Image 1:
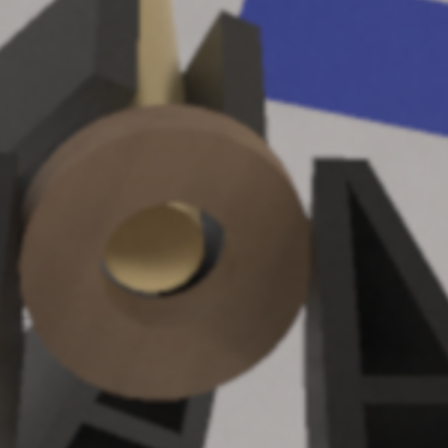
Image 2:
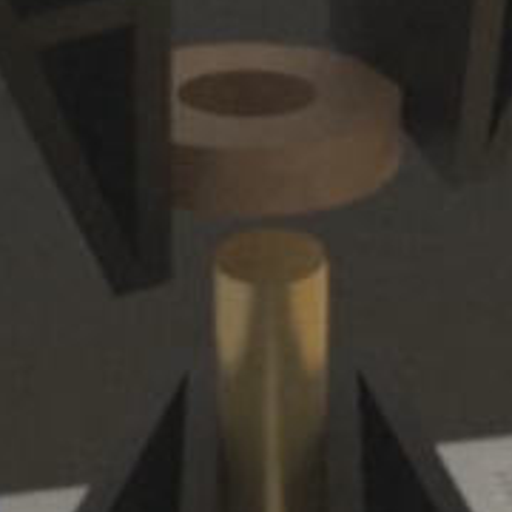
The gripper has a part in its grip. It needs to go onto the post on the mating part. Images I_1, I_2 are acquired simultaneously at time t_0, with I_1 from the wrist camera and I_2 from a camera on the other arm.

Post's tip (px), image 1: (152, 247)
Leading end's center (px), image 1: (160, 237)
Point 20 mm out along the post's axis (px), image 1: (169, 432)
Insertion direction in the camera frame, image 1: [-0.08, -0.41, 0.91]
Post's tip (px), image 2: (269, 256)
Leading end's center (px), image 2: (246, 160)
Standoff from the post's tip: 4.6 mm
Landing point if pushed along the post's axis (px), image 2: (248, 230)
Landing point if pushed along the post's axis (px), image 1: (156, 200)
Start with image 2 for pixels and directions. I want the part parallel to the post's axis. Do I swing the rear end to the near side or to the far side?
Near side
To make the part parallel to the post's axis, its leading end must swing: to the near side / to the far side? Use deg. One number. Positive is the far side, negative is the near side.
7
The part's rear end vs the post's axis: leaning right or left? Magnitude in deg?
Right, 1°
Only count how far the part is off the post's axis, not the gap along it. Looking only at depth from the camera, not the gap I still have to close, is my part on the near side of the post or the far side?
It's on the far side.
